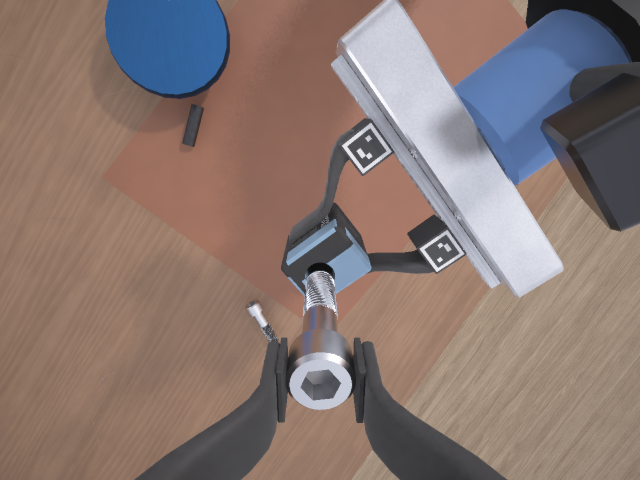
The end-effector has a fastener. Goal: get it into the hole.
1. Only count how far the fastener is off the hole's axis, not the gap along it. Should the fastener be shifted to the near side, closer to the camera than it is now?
No
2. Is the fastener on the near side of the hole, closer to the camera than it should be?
Yes
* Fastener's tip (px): (320, 283)
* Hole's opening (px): (320, 276)
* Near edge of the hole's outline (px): (320, 262)
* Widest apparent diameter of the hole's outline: 30 px
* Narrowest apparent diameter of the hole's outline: 27 px
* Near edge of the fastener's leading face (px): (319, 270)
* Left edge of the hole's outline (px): (305, 276)
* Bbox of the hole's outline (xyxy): [305, 262, 335, 289]
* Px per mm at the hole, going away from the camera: 2.0
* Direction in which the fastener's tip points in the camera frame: [0.00, -0.33, 0.94]
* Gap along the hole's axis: 14 mm
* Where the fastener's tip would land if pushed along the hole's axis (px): (319, 268)
